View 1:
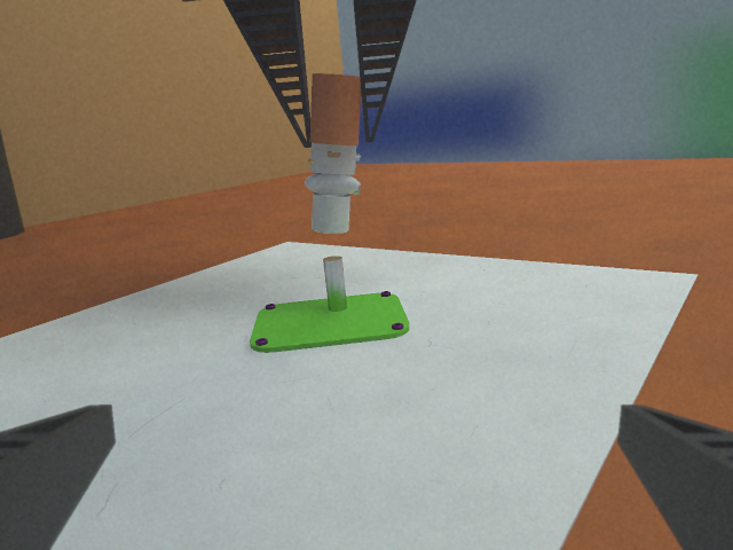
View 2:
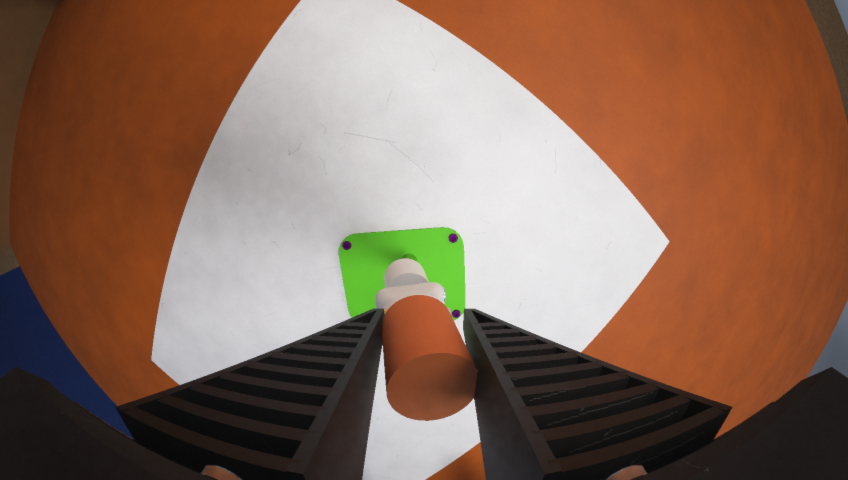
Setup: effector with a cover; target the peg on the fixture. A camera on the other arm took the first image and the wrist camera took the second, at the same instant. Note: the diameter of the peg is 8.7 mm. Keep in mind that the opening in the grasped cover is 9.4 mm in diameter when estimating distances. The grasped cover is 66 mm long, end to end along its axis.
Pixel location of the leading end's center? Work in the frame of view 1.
(330, 229)
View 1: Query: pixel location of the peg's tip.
(332, 258)
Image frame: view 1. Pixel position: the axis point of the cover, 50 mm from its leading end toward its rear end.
(335, 115)
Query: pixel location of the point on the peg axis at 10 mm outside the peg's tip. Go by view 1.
(330, 236)
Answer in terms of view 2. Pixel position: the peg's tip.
(406, 279)
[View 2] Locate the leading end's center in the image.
(404, 277)
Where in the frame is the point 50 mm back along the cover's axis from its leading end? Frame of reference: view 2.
(423, 349)
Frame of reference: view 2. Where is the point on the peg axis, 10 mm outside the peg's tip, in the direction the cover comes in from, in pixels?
(405, 288)
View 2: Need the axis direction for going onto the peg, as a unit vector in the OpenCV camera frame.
[0.00, -0.27, 0.96]
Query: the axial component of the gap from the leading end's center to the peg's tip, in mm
12 mm
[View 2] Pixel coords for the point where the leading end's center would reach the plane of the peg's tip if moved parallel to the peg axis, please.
(406, 267)
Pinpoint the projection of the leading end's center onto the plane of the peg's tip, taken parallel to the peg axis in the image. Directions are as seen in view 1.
(332, 255)
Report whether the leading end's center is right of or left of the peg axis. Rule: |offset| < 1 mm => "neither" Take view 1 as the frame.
neither
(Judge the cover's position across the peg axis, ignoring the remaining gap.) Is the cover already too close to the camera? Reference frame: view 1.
No
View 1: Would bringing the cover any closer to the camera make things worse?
No
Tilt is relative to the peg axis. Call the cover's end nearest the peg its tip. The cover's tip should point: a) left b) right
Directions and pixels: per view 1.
b
